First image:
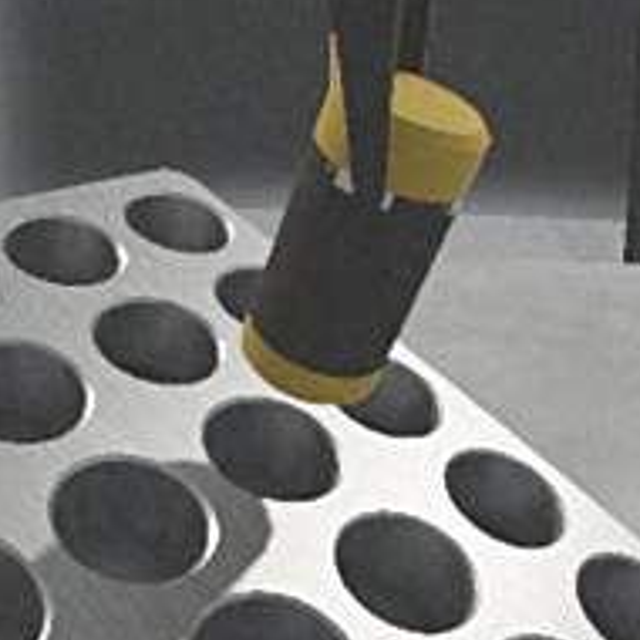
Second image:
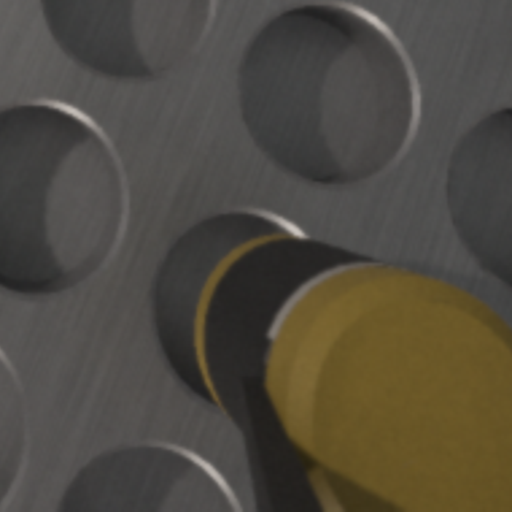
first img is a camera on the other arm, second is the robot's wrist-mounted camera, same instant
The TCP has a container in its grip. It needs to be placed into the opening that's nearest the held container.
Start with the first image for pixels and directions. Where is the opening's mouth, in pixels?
(274, 446)
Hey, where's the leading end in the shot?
(306, 364)
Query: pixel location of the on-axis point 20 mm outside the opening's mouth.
(305, 372)
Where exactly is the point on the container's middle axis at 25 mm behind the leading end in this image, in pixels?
(351, 255)
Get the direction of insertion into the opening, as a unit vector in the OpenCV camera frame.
[-0.34, 0.74, 0.57]
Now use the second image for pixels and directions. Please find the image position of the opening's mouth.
(245, 311)
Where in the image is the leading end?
(286, 336)
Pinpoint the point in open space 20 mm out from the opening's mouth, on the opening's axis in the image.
(275, 331)
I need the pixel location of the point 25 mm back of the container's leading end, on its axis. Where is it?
(337, 369)
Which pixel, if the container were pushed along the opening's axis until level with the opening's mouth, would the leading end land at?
(251, 313)
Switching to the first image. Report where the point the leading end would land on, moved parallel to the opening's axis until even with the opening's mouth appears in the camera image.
(271, 449)
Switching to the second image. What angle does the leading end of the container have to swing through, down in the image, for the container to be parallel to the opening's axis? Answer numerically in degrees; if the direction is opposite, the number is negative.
0
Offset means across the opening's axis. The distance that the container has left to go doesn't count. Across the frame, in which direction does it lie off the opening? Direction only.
right
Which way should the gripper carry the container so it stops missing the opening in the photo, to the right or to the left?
It should carry it to the left.
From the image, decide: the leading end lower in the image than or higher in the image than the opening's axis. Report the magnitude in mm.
0.3 mm lower
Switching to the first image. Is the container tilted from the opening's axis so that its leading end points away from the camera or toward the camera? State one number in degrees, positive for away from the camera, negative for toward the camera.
0
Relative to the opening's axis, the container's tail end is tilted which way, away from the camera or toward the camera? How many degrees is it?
0°
